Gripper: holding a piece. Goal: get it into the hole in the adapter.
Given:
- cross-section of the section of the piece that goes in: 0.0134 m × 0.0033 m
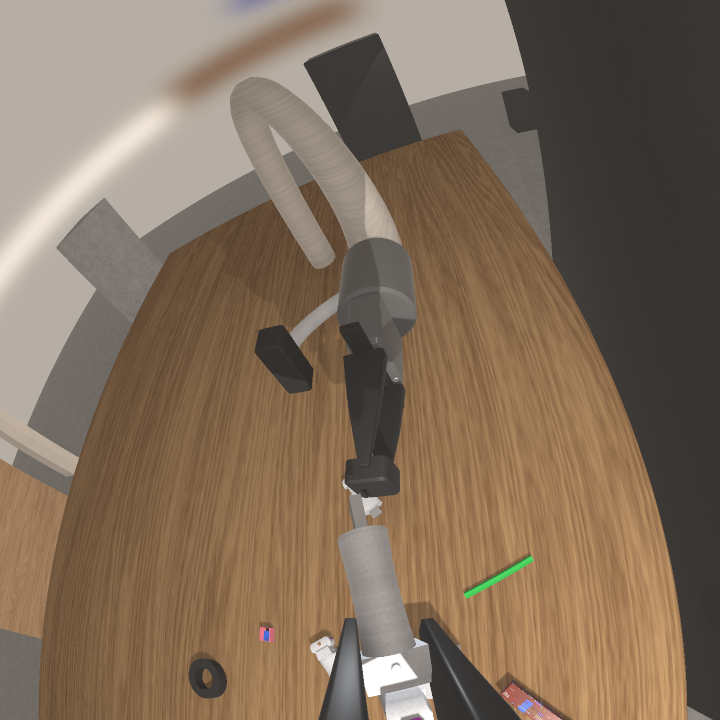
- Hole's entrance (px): (366, 492)
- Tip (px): (354, 500)
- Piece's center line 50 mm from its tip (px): (393, 667)
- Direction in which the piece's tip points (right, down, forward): [-0.21, -0.80, 0.57]
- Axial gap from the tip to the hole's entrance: 47 mm
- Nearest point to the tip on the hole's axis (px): (364, 564)
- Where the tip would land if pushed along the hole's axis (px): (360, 372)
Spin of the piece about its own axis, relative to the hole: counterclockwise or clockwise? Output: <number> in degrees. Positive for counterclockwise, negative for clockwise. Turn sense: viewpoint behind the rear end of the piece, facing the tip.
-23
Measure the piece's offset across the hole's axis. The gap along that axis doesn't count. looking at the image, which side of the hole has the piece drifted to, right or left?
left
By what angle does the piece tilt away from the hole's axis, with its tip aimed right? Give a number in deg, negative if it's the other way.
-14
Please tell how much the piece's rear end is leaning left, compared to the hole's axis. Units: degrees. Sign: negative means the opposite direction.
-14
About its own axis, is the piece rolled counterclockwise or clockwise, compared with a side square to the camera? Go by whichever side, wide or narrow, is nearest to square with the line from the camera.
Clockwise
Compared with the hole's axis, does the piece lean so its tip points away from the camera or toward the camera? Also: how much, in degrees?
Toward, 2 deg
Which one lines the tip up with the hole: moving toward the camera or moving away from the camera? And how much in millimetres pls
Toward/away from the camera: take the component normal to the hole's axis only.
Away, 128 mm
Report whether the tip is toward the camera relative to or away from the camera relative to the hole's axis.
Toward
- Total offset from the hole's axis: 128 mm
